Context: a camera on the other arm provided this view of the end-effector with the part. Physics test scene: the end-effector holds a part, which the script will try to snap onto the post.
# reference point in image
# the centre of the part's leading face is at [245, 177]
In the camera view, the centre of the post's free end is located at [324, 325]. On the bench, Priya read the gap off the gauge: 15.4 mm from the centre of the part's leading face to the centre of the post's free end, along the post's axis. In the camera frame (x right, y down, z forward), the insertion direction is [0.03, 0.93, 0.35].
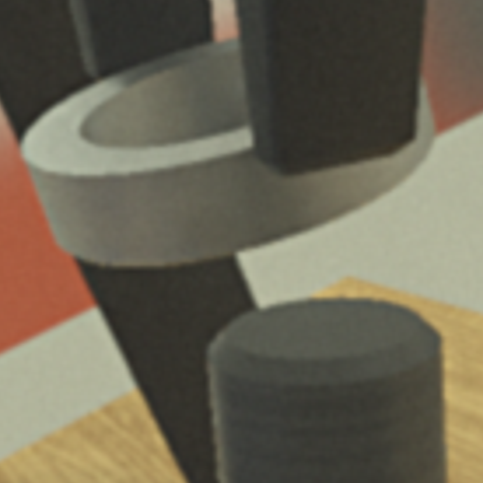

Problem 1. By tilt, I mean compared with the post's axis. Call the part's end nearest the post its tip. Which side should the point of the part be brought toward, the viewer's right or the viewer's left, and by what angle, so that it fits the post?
The viewer's left, 11°

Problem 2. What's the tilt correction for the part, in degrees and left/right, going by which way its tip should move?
11° left

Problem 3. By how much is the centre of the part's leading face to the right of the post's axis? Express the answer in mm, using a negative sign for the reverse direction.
-7

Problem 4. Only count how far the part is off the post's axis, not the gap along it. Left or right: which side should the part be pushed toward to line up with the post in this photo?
right

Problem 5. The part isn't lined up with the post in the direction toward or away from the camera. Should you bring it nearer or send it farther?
Nearer

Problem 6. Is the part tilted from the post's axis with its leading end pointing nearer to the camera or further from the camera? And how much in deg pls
7° further

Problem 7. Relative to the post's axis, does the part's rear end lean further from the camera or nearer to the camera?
nearer
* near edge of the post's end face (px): [329, 358]
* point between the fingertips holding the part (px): [235, 116]
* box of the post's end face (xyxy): [225, 296, 422, 358]
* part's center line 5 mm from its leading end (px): [231, 130]
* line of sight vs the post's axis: 72°
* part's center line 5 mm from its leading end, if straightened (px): [241, 127]
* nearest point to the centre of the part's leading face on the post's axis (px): [314, 178]
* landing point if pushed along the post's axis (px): [258, 324]
